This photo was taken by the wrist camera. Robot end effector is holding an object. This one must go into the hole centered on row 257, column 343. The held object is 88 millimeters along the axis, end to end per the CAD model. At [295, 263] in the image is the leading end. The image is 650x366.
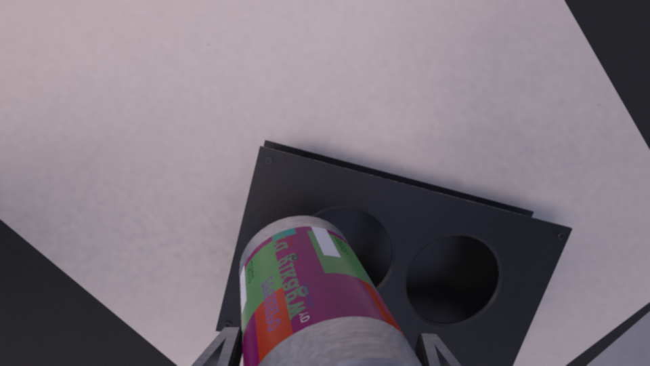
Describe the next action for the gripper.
Tilt the object's tail end 8° left and 11° to the near side, pivoting on its leading end. Shift the object 23 mm right and 13 mm to the far side. Then push it straight in.
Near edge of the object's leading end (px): [287, 219]
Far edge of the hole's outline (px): [350, 301]
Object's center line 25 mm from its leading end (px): [307, 301]
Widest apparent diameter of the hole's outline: 102 px
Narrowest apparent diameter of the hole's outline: 93 px
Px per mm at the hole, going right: 1.9
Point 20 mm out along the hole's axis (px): [349, 275]
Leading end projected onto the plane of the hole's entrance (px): [295, 242]
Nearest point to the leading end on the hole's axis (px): [350, 279]
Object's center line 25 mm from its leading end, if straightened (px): [296, 293]
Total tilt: 13°
